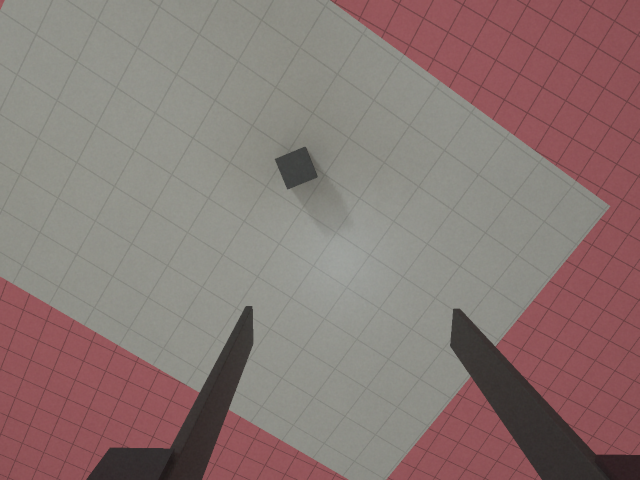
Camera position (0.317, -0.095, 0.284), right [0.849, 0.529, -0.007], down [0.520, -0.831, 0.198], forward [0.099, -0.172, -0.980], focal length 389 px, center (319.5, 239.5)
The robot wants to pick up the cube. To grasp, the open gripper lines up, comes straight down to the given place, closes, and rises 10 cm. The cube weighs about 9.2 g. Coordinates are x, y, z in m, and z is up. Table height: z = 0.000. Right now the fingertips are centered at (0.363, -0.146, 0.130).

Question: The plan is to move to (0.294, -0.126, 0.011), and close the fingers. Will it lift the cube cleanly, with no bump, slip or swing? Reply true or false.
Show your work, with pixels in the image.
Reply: Open fingertips: (211, 180) and (331, 181)
Their height above the table: 0.011 m
Way in: clear.
The fingers overlap it by 0.010 m from their tips.
Width at the pads: 0.021 m
Once gripped, the pads press on it head-on.
Weight: about 9.2 g
Center of mass: (297, 168), 0.007 m horizontally from the middle of where it's gripped
The pads can hold that.
Answer: true

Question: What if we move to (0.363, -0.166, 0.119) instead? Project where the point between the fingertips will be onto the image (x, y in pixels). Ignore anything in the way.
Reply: (327, 349)

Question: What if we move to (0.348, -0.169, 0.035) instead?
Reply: (304, 282)

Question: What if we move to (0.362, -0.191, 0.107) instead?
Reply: (297, 376)

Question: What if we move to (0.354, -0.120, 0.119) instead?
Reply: (365, 256)
